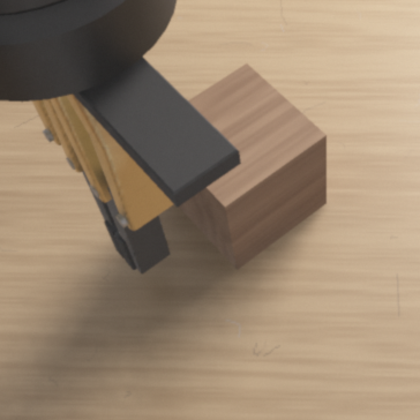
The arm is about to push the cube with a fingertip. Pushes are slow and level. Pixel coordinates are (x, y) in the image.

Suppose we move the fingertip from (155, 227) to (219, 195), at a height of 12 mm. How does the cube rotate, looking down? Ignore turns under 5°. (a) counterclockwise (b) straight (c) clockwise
b

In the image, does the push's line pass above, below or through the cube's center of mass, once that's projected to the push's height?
Through it

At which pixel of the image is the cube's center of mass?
(242, 167)
